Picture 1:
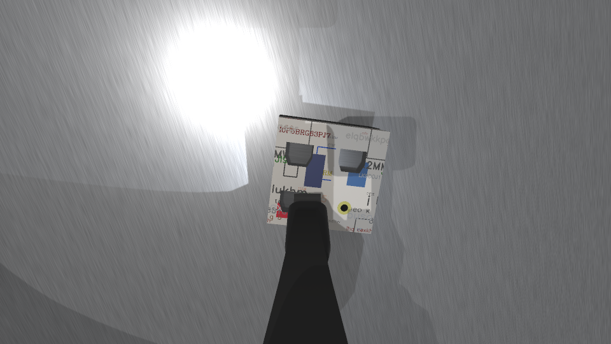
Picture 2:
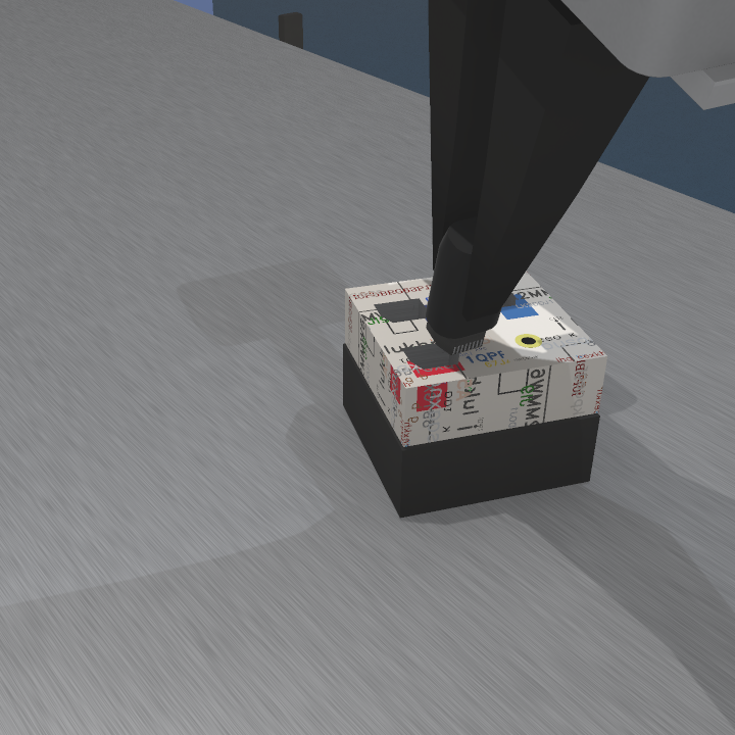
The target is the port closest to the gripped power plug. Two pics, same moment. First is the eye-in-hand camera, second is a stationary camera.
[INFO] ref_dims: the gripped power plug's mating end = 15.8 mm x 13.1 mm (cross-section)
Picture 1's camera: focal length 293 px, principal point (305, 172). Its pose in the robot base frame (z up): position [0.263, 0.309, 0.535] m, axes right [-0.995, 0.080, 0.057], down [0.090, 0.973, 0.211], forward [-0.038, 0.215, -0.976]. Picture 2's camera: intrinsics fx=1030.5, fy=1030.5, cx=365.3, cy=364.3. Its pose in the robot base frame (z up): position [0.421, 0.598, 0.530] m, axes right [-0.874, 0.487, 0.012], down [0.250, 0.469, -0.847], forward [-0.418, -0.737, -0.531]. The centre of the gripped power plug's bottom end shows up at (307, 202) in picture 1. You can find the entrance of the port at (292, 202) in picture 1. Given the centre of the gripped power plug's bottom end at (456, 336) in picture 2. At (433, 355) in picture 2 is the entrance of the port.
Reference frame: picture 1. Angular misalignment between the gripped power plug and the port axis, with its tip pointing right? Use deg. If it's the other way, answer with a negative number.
5

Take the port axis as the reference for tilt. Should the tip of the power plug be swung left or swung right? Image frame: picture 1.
It should be swung left.

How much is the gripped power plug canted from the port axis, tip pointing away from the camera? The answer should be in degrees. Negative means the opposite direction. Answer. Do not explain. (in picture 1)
-18

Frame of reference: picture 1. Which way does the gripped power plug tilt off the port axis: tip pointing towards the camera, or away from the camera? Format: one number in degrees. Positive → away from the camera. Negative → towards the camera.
-18

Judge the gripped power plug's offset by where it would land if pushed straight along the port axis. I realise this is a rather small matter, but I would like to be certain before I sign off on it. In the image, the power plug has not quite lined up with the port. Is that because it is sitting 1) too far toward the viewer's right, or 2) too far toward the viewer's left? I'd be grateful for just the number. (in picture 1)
1

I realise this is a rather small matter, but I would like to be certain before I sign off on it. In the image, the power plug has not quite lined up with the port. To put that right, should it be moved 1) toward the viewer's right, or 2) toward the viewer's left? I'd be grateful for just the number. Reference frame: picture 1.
2

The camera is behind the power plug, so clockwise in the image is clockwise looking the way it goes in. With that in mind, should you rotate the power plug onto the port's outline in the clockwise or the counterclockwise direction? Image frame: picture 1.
Rotate it in the clockwise direction.

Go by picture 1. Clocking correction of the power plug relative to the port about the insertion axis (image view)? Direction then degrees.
CW 8 deg
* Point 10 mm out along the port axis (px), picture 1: (293, 207)
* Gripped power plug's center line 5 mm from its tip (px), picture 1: (307, 207)
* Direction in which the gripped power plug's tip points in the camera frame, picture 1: [0.00, -0.51, 0.86]
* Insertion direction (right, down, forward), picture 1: [-0.06, -0.21, 0.98]
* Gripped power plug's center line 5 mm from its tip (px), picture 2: (459, 326)
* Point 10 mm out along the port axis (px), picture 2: (434, 328)
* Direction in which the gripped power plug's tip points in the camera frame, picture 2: [-0.09, 0.63, 0.77]
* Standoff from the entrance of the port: 4.2 mm
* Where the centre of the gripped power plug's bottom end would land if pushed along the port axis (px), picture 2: (456, 347)
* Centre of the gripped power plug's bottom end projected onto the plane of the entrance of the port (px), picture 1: (306, 200)

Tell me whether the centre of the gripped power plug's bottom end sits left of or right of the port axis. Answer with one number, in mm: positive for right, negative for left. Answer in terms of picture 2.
7.1
